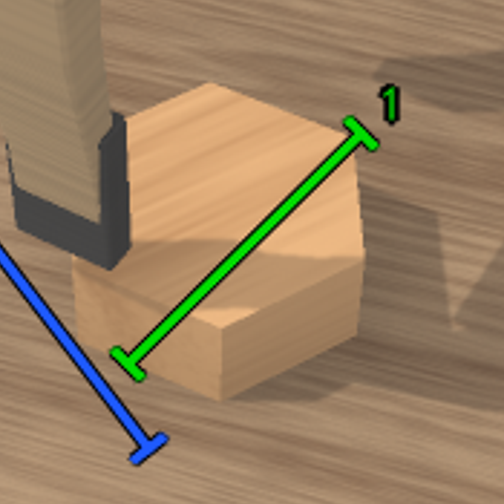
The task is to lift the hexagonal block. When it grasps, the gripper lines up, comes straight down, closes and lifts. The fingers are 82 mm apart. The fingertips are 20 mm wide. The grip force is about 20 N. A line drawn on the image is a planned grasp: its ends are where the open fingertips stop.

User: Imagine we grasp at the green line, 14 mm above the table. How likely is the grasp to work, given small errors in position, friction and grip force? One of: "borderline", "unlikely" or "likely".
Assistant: likely
